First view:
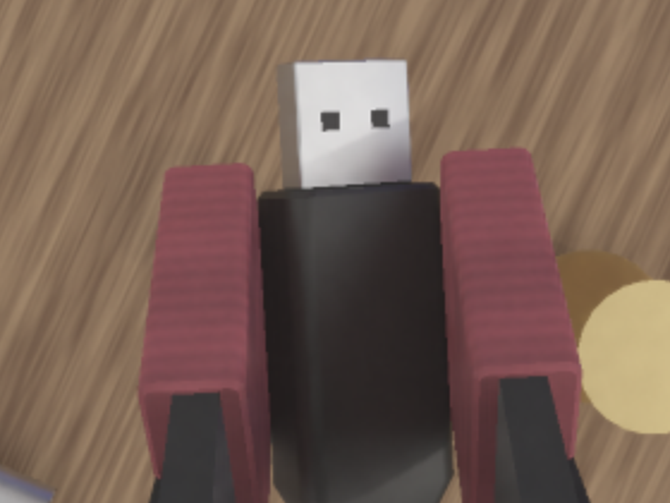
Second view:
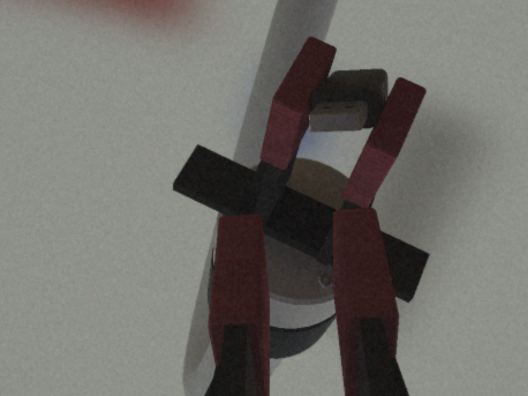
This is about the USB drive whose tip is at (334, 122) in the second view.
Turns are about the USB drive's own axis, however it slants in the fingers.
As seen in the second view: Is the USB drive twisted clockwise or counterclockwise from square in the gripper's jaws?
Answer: Counterclockwise
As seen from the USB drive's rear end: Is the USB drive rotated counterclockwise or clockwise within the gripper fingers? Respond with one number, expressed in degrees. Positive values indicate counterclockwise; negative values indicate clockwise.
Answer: -26.9
